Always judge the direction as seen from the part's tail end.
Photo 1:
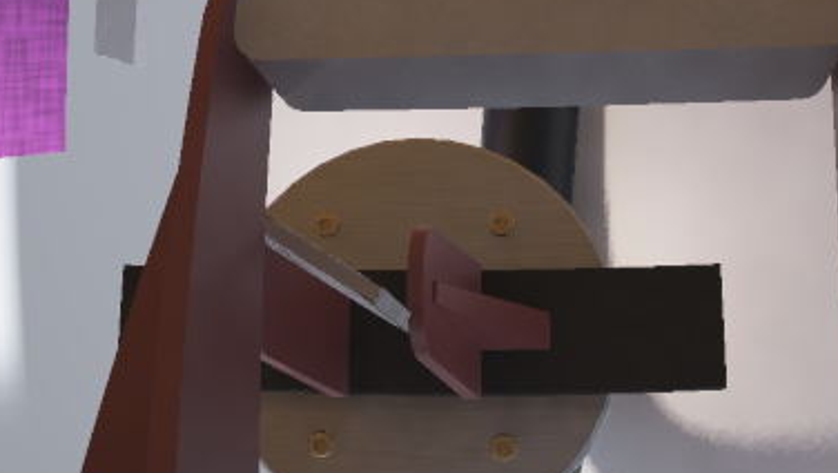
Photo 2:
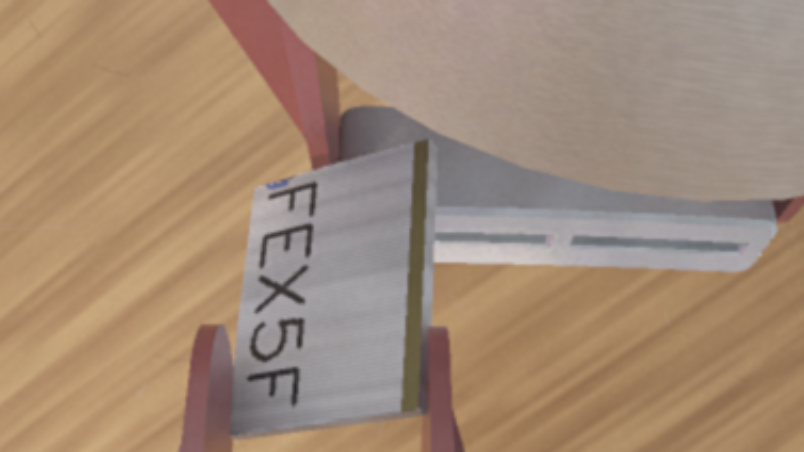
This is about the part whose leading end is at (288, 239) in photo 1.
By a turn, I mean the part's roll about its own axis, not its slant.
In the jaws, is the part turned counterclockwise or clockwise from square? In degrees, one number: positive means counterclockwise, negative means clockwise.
30
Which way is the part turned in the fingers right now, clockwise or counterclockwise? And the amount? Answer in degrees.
Counterclockwise, 30°
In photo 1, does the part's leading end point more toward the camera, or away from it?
Toward
